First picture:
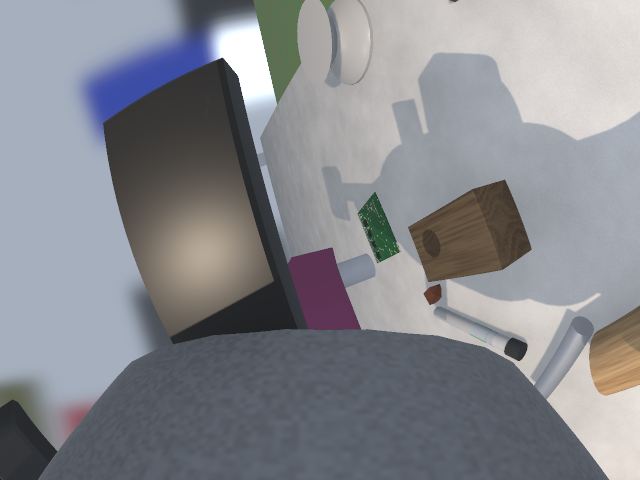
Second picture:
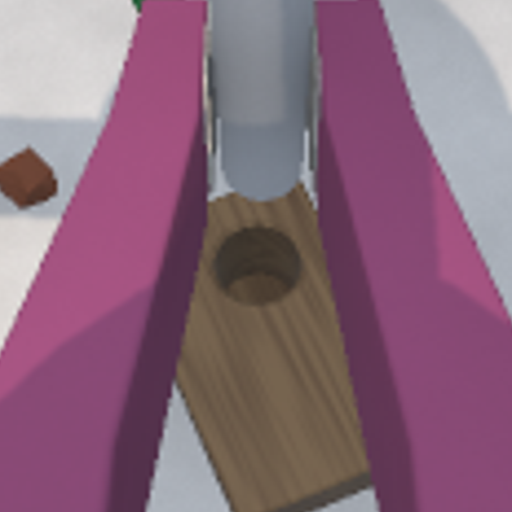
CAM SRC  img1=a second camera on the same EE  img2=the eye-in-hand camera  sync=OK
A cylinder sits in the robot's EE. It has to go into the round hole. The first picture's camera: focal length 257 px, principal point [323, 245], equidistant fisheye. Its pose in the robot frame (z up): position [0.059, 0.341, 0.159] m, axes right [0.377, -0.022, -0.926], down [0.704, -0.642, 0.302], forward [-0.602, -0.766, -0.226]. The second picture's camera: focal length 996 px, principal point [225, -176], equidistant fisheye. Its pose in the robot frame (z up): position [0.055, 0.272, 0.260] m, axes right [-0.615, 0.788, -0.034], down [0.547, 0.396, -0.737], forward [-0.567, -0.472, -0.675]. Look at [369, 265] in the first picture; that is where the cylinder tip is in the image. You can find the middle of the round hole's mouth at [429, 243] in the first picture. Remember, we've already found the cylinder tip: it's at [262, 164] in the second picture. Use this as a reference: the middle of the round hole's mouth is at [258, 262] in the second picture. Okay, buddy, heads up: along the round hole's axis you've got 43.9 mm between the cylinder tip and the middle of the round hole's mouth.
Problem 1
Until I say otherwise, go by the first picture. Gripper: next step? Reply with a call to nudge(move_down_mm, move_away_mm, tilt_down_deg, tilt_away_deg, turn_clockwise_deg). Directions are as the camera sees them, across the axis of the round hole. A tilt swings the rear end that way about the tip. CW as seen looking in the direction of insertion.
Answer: nudge(1.2, -0.3, 0, 0, 0)
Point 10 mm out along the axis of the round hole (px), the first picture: [417, 248]
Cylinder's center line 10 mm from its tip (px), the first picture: [353, 271]
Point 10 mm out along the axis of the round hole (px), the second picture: [257, 244]
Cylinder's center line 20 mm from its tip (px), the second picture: [261, 106]
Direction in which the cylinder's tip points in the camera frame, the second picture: [0.03, 0.74, 0.68]
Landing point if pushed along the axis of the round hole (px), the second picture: [262, 259]
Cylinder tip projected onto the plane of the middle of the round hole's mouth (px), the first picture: [428, 242]
